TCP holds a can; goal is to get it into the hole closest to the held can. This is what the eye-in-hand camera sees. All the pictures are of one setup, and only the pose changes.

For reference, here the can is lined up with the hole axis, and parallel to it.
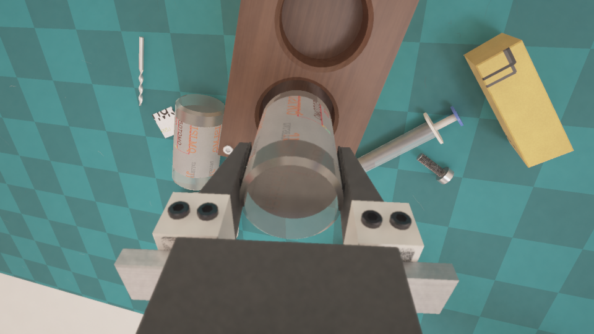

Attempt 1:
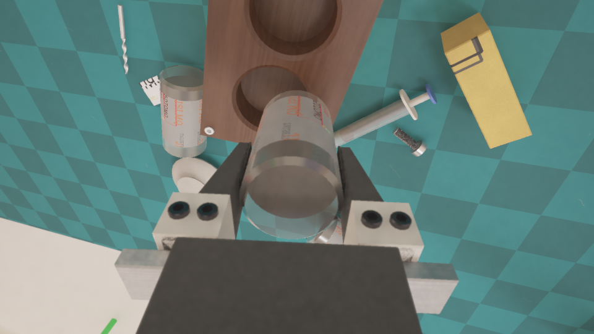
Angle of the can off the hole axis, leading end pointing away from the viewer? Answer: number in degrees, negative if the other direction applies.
+10

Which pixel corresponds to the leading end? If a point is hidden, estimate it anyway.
(296, 122)

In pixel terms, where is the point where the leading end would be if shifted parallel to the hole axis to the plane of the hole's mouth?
(297, 105)

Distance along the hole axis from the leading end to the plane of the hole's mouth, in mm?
16.6 mm

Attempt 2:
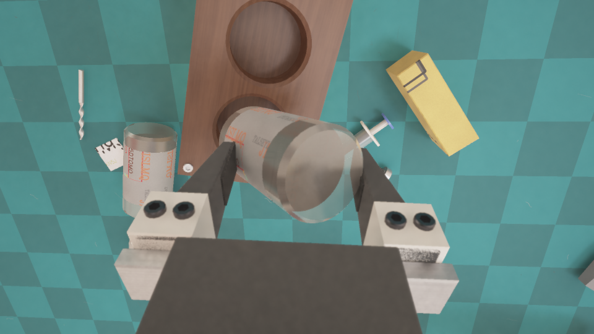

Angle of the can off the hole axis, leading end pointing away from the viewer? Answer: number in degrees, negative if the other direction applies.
+7

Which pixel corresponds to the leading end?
(252, 141)

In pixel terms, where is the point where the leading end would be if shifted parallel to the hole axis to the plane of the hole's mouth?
(249, 128)

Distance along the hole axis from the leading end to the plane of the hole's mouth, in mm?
19.8 mm

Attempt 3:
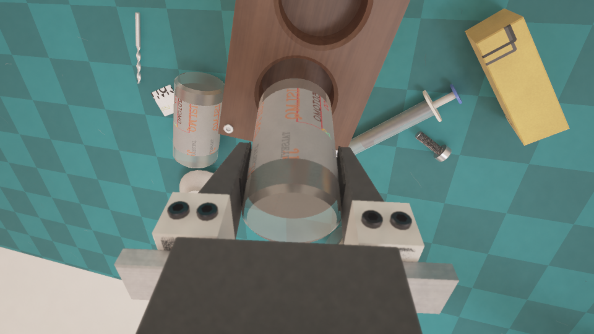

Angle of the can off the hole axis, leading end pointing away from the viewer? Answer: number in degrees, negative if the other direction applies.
-10

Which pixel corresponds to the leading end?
(295, 108)

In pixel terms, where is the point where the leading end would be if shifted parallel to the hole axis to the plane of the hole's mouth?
(295, 97)

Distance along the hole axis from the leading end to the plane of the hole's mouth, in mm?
12.4 mm
